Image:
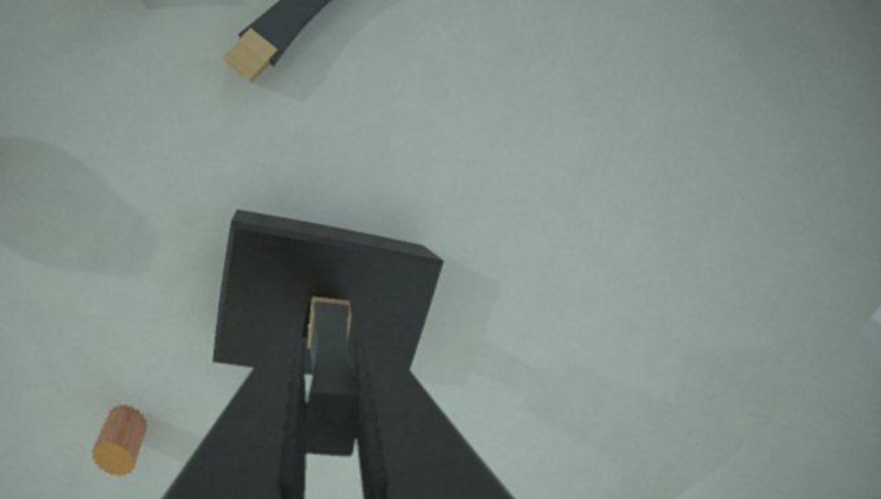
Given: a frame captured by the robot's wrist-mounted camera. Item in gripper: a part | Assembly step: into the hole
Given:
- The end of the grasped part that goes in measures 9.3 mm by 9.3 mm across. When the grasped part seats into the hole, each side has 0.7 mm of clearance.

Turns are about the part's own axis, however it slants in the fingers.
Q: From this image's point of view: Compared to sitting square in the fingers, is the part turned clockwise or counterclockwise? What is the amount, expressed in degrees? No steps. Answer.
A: 8° clockwise
